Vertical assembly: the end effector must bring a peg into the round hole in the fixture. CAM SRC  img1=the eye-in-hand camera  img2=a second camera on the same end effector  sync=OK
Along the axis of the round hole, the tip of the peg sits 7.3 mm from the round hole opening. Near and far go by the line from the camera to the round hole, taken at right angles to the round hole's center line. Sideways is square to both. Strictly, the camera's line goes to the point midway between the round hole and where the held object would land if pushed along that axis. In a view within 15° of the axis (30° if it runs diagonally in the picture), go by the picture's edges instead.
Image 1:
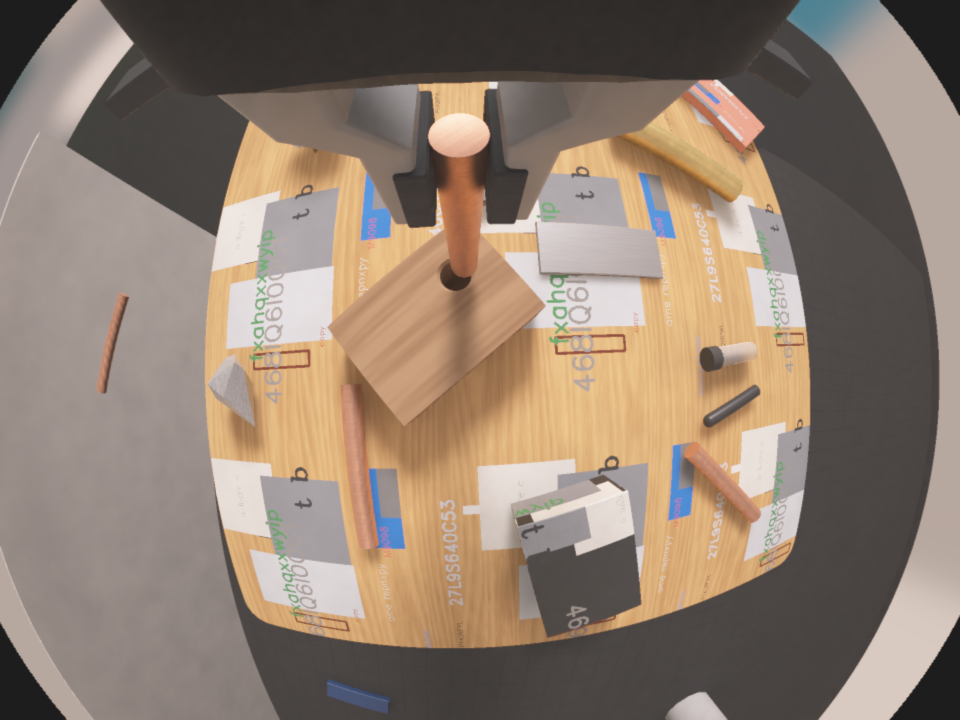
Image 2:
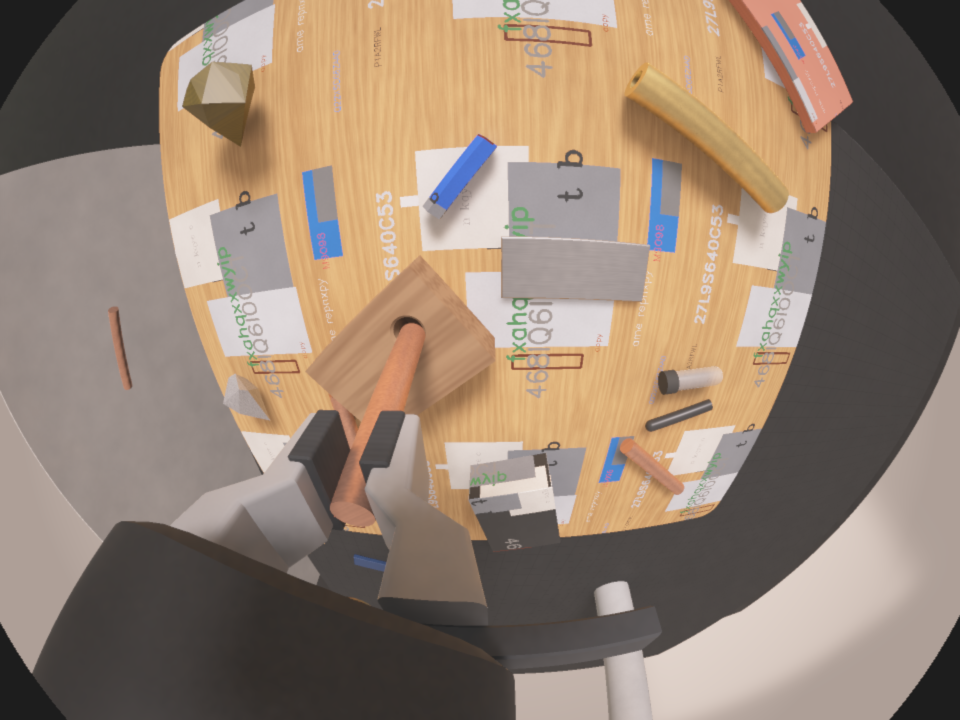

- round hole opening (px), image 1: (455, 274)
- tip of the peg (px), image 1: (464, 264)
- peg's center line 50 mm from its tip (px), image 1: (462, 216)
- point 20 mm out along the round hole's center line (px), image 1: (452, 259)
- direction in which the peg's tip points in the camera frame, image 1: [-0.03, 0.00, 1.00]
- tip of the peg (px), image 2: (412, 335)
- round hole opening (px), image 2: (407, 332)
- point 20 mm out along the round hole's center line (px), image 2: (397, 353)
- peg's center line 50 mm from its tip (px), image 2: (385, 410)
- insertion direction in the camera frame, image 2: [0.03, -0.51, 0.86]
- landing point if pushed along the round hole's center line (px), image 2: (415, 328)
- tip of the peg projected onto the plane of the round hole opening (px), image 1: (464, 270)
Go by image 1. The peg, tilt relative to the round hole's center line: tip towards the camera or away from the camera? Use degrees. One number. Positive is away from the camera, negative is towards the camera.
+3
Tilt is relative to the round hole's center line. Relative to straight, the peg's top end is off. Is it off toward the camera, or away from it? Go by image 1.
toward
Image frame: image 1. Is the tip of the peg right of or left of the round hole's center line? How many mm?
right, 4.3 mm
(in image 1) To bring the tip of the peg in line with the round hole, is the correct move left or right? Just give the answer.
left
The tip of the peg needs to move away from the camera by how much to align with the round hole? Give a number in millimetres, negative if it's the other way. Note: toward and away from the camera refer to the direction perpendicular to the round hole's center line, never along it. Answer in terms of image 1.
-1.7
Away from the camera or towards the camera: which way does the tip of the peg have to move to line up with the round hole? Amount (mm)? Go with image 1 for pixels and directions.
towards, 1.7 mm
